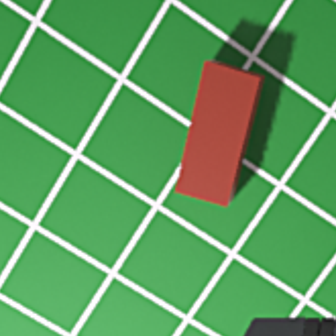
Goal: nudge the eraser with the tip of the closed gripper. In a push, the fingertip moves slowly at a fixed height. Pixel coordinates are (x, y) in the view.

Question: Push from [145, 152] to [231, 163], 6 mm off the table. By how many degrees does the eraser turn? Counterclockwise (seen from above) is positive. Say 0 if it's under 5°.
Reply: 52
